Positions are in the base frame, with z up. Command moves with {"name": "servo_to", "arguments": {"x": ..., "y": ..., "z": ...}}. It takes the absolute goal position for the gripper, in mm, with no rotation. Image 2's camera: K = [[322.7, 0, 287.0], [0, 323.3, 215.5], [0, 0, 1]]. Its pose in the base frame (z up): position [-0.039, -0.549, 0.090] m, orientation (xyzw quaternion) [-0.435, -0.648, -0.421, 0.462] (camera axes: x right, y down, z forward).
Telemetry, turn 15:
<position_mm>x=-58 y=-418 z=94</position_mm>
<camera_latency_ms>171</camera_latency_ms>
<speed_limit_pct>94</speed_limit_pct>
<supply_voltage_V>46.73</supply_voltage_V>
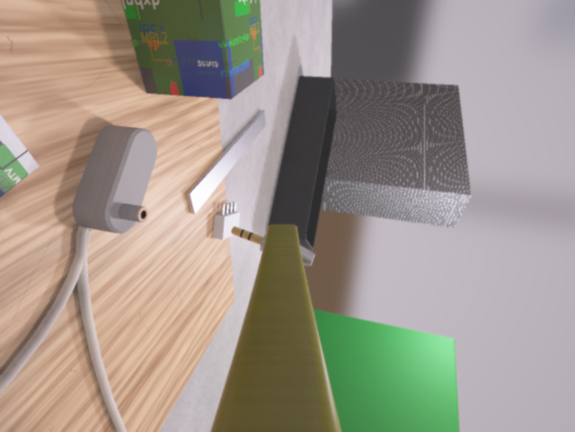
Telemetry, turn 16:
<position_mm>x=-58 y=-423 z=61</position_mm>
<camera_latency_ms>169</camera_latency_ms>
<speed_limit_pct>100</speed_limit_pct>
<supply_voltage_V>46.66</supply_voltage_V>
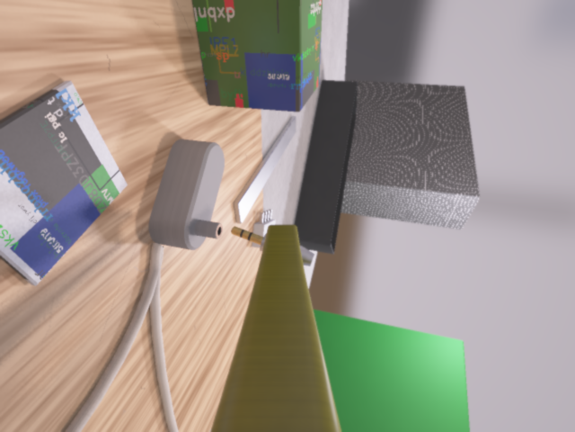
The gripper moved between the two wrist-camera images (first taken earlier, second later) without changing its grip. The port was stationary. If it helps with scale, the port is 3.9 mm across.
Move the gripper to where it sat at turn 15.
{"name": "servo_to", "arguments": {"x": -58, "y": -418, "z": 94}}

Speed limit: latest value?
100%

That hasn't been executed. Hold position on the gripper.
{"name": "servo_to", "arguments": {"x": -58, "y": -423, "z": 61}}
